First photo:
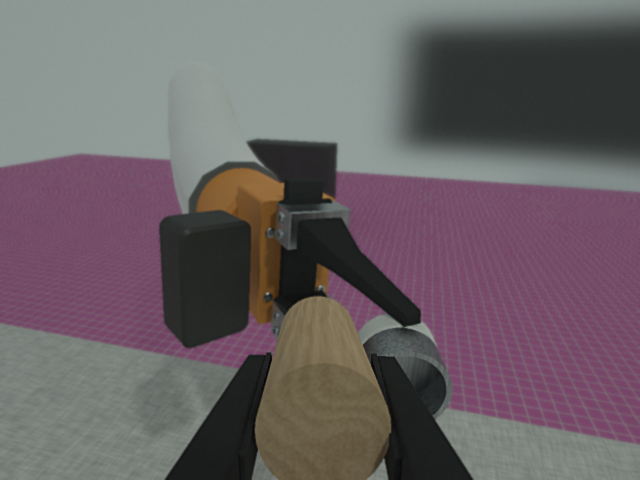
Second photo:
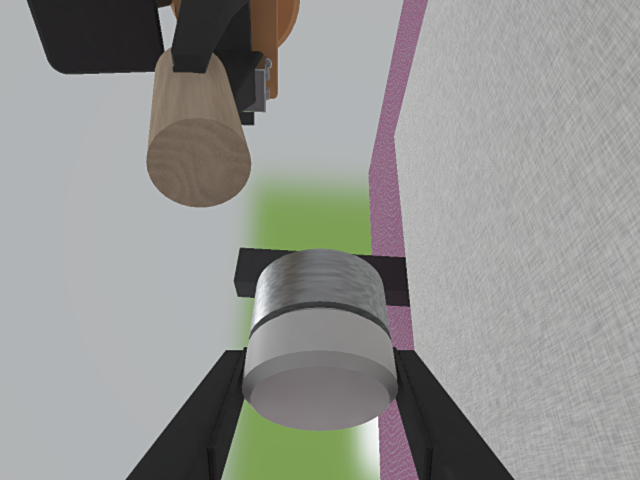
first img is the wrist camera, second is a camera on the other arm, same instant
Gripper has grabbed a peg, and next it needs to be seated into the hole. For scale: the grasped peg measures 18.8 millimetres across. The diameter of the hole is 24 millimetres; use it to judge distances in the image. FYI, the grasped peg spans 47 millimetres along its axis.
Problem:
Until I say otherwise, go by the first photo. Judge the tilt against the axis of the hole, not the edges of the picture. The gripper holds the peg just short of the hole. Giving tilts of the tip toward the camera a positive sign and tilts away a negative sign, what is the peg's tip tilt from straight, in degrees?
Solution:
-14.7°
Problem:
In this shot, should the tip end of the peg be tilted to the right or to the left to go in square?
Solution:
It should be tilted to the right.
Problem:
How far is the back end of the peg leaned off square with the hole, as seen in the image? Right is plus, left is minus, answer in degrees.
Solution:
5.1°
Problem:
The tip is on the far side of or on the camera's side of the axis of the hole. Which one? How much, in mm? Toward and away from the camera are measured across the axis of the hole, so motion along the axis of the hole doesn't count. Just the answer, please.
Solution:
Camera's side, 27.2 mm
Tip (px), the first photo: (317, 333)
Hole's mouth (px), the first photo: (404, 391)
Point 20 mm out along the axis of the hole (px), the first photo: (418, 447)
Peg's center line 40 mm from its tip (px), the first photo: (322, 407)
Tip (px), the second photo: (200, 166)
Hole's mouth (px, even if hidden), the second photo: (320, 293)
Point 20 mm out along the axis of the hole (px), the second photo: (320, 232)
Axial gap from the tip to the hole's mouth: 8.7 mm
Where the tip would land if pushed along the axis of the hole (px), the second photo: (189, 194)
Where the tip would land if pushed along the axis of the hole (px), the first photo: (319, 316)
